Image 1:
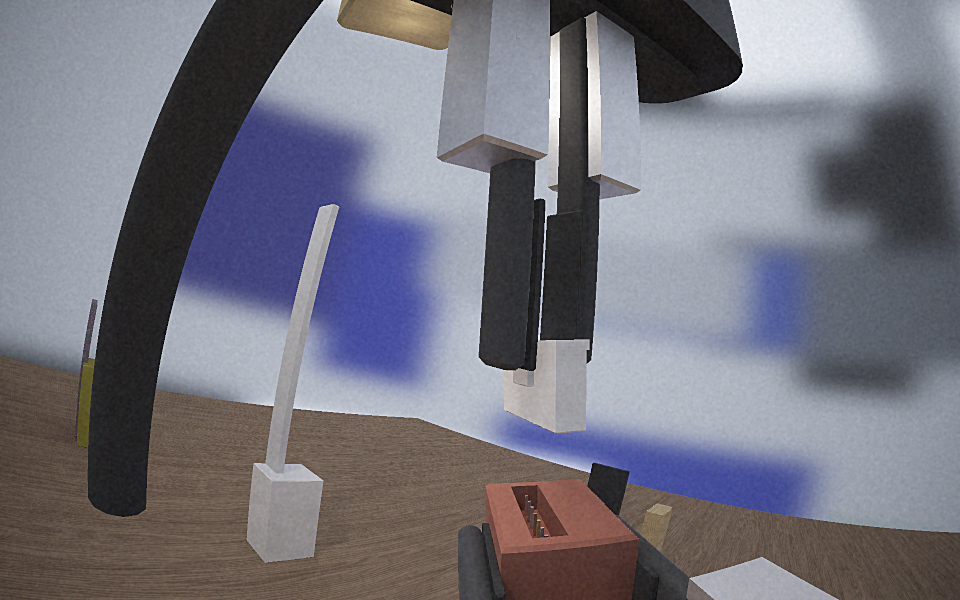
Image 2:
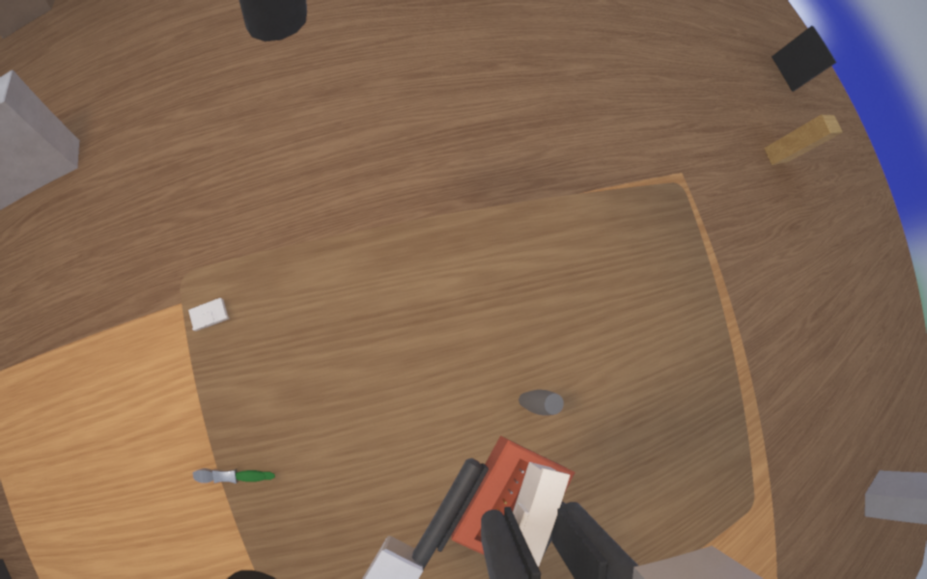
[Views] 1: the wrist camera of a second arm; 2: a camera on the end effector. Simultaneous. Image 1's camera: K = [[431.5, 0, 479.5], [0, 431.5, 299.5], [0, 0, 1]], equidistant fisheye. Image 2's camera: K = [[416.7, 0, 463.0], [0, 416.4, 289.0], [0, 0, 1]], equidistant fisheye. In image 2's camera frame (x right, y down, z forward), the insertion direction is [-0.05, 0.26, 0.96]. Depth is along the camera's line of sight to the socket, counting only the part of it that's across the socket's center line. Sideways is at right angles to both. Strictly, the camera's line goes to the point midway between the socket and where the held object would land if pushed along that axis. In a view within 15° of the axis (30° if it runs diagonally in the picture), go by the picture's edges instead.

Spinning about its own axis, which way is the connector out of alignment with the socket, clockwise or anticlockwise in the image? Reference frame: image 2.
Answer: It's out anticlockwise.
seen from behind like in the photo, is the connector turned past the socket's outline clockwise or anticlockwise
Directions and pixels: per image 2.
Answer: anticlockwise
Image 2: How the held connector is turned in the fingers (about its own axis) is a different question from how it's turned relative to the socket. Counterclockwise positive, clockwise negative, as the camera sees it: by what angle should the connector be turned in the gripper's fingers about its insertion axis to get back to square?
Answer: 19.0°
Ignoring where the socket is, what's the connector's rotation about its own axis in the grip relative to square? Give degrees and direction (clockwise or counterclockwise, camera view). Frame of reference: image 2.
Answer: 19.0° clockwise
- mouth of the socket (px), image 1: (535, 507)
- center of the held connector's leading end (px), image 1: (539, 419)
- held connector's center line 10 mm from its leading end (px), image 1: (539, 376)
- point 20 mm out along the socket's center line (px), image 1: (537, 425)
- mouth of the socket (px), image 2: (506, 504)
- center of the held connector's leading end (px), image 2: (523, 514)
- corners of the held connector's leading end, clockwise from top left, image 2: (529, 461), (550, 467), (517, 564), (496, 560)
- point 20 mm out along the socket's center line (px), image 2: (516, 519)
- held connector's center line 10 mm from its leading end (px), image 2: (530, 524)
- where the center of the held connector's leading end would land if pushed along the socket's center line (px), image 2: (512, 499)
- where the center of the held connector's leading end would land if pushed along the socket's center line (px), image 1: (537, 503)
